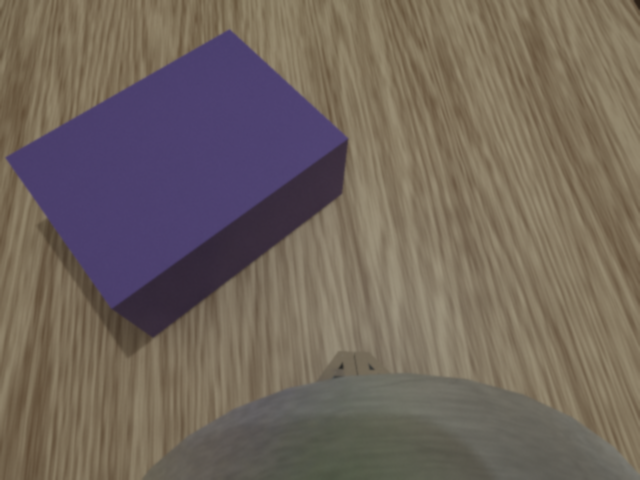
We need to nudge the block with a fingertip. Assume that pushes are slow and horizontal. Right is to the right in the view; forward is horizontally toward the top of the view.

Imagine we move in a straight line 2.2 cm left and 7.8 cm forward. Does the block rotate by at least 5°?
Yes

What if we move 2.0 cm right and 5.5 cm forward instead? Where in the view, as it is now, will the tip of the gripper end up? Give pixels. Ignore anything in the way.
(411, 188)

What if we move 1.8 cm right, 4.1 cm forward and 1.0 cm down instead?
(403, 242)

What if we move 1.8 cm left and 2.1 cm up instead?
(280, 349)
